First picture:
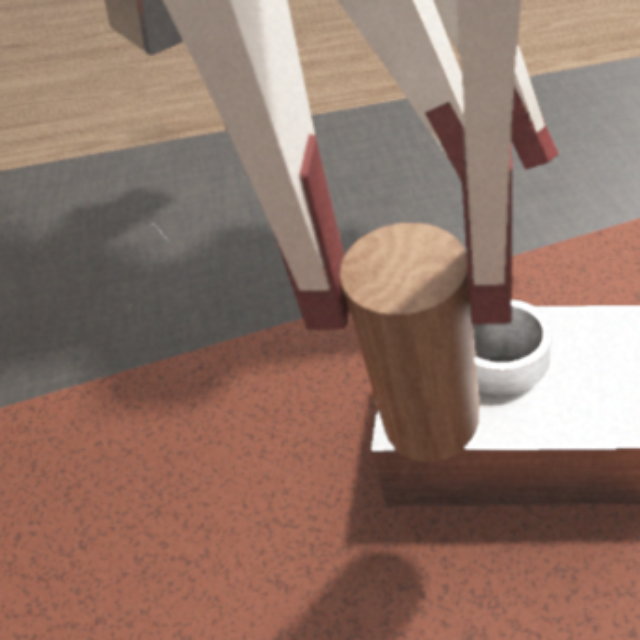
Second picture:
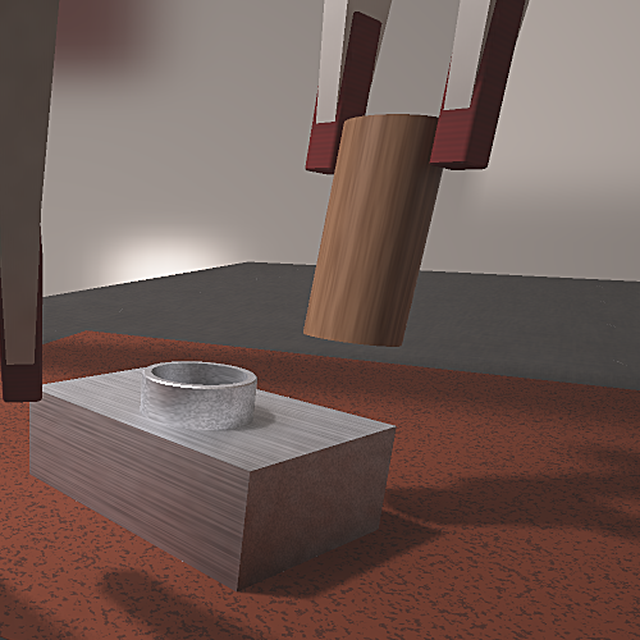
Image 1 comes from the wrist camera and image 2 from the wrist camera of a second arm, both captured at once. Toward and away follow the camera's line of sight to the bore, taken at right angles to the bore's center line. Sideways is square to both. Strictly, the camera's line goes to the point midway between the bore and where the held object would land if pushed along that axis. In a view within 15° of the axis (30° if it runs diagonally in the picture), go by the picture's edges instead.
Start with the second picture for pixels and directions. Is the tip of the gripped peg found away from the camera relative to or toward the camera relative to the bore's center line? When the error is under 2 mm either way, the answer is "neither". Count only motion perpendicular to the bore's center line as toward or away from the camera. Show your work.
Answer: The second picture: tip at (351, 338), bore at (198, 373)
The first picture: tip at (431, 418), bore at (502, 332)
Let g be the gap along the axis, d the offset away from the second picture's camera, and s the offset to the right in the second picture
s ≈ 39.3 mm
In the second picture it looks 12.4 mm out along the axis: 0.97 g + 0.23 d - 0.02 s = 12.4
In the first picture it looks -22.4 mm out along the axis: 0.71 g - 0.57 d - 0.41 s = -22.4
Solving: g = 8.5 mm, d = 21.6 mm
Final answer: Away
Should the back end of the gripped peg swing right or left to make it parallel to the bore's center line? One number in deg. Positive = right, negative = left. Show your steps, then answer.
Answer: Tip at (351, 338)
50 mm back along its center line: (391, 152)
If it were straight, that would be at (379, 150)
The difference has a component of 13.8 px right
At about 4.2 px/mm, that's 13.8 / 4.2 = 3.3 mm
Its back end leans asin(3.3 / 50) = 4° that way, so its tip points left
Final answer: -4
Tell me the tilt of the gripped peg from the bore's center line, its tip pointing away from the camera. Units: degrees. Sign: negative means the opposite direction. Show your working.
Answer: If it were straight, the gripped peg would be seen about 80° from end-on
It's seen about 85° from end-on
Its back end leans 85 - 80 = 5° away from the camera, so its tip points toward the camera
Final answer: -5
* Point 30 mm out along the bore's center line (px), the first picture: (501, 257)
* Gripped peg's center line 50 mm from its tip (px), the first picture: (408, 289)
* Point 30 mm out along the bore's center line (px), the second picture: (207, 263)
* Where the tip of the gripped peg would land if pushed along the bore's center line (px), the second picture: (346, 368)
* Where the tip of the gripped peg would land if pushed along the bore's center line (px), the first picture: (434, 438)
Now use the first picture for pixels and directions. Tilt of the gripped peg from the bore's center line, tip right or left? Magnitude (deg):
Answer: Right, 1 degree
